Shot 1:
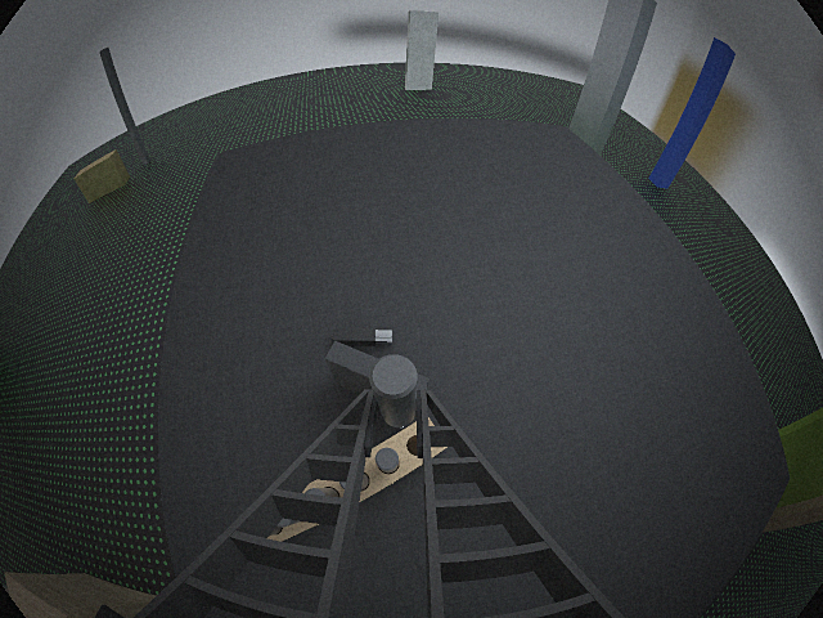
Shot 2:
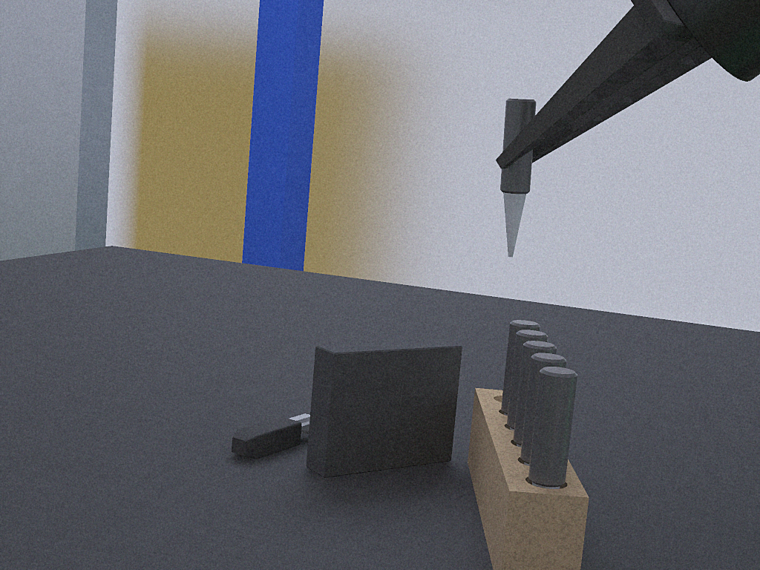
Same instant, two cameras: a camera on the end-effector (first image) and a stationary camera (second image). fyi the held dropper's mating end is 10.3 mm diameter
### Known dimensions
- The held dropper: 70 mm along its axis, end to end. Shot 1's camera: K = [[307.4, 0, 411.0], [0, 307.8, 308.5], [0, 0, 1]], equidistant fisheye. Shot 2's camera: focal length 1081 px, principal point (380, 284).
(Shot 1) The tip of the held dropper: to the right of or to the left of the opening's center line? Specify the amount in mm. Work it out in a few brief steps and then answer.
Lower end at (401, 426), opening at (417, 445)
Gap along the axis ≈ 67.7 mm
Pushed straight in, it lands at (399, 444)
Its miss has a component of 18.2 px to the left
Scale that way ≈ 1.46 px/mm
Offset = 18.2 / 1.46 = 12.5 mm
Final answer: left, 12.5 mm
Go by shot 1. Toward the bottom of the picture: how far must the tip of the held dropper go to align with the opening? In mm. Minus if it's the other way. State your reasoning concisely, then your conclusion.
Lower end at (401, 426), opening at (417, 445)
Gap along the axis ≈ 67.7 mm
Pushed straight in, it lands at (399, 444)
Its miss has a component of 1.3 px toward the top of the picture
Scale that way ≈ 1.4 px/mm
Offset = 1.3 / 1.4 = 0.9 mm
Final answer: 0.9
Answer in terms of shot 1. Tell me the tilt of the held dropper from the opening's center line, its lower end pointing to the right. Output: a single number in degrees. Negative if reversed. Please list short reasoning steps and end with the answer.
Lower end at (401, 426)
50 mm back along its center line: (396, 396)
If it were straight, that would be at (403, 398)
The difference has a component of 7.7 px to the left
At about 3.05 px/mm, that's 7.7 / 3.05 = 2.5 mm
Its top leans asin(2.5 / 50) = 3° that way, so its lower end points to the right
Final answer: 3
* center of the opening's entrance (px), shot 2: (509, 399)
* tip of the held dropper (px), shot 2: (510, 256)
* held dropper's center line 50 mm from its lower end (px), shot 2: (518, 144)
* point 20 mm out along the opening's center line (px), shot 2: (514, 357)
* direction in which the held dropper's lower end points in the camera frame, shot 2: [-0.05, 0.98, 0.18]
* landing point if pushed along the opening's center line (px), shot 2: (495, 403)
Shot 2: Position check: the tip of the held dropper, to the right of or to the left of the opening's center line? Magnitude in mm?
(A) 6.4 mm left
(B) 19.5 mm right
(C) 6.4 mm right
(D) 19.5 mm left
A
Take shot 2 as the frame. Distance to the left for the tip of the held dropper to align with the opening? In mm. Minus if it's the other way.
-6.4
